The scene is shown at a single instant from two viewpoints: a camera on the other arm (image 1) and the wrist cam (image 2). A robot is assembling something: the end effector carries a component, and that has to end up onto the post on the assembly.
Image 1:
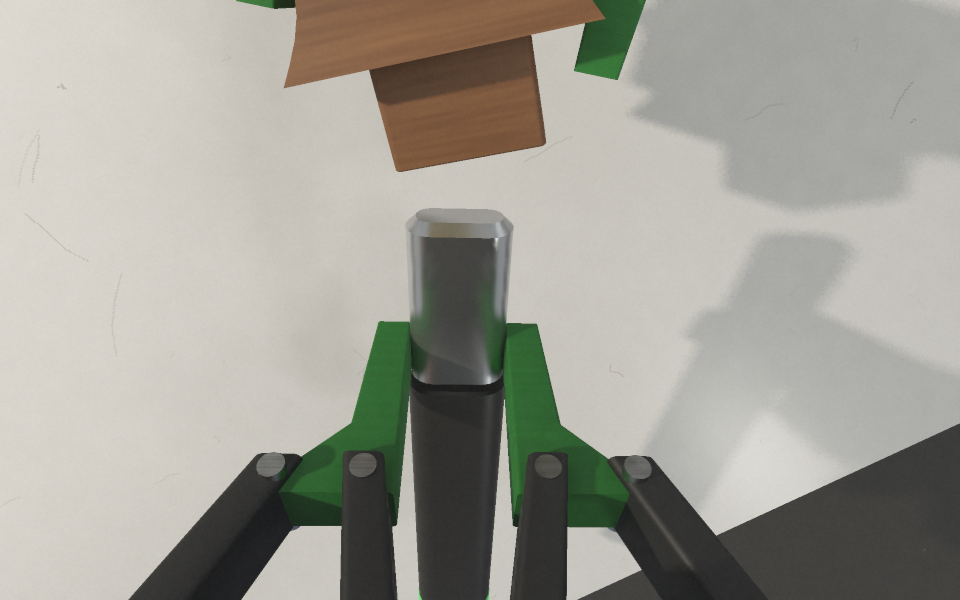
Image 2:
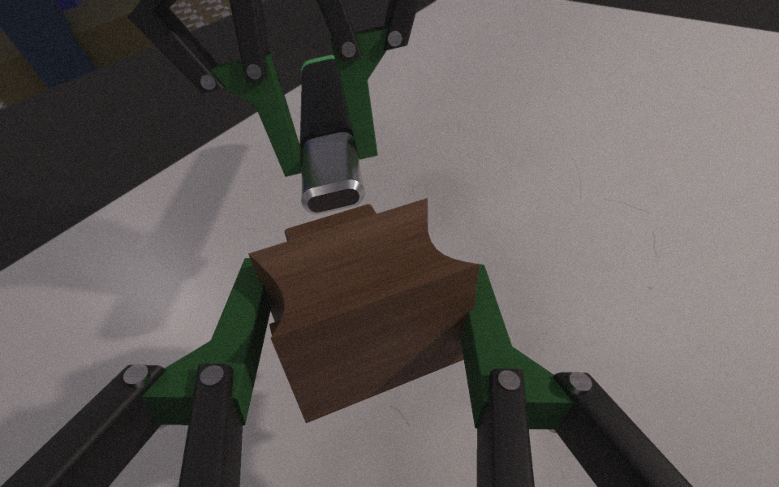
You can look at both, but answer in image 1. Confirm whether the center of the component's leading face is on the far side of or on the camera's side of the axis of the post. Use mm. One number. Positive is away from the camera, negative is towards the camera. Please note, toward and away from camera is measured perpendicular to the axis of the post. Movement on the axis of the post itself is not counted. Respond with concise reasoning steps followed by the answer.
Image 1: leading end at (473, 148), post at (459, 215)
Image 2: leading end at (332, 235), post at (333, 200)
Let g be the gap along the axis, d the offset away from image 1's camera, and s the offset to the right in image 1
s ≈ 2.2 mm
In image 1 it looks 12.3 mm out along the axis: 0.9 g + 0.44 d = 12.3
In image 2 it looks 10.5 mm out along the axis: 0.53 g + 0.84 d + 0.14 s = 10.5
Solving: g = 11.2 mm, d = 5.1 mm
So: 5.1
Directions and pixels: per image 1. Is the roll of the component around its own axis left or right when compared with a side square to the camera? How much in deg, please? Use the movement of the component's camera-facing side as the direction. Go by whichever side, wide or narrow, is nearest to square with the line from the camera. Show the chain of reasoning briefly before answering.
Across its leading end, its midline runs from (403, 161) to (545, 135)
Square to the camera, that would run from (402, 163) to (544, 133)
So it's rolled about 7° left
So: Left, 7°
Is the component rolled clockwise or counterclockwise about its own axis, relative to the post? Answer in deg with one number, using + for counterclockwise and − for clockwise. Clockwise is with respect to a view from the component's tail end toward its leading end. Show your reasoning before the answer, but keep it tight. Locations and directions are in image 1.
Across its leading end, its midline runs from (403, 161) to (545, 135)
Matched to the post, that would run from (402, 163) to (545, 133)
So it's rolled about 5° clockwise
So: -5
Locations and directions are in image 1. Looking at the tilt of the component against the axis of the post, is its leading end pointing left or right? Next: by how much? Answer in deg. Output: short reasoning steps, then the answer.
Leading end at (473, 148)
20 mm back along its center line: (449, 31)
If it were straight, that would be at (476, 30)
The difference has a component of 27.2 px left
At about 6.0 px/mm, that's 27.2 / 6.0 = 4.5 mm
Its tail end leans asin(4.5 / 20) = 13° that way, so its leading end points right
So: Right, 13°
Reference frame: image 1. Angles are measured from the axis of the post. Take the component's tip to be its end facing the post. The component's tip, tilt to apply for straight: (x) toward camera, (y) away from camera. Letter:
y
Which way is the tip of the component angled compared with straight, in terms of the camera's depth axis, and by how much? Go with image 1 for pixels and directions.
Toward the camera, 7°
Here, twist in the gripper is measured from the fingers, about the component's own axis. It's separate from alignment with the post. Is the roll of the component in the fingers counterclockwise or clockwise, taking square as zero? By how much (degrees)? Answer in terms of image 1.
Counterclockwise, 7°
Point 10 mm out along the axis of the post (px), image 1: (460, 164)
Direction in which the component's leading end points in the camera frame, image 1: [0.20, 0.87, 0.46]
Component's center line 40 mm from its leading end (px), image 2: (380, 336)
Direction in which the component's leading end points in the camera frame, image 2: [-0.37, -0.63, 0.68]
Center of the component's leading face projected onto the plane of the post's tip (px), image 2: (330, 215)
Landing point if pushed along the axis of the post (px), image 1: (471, 204)
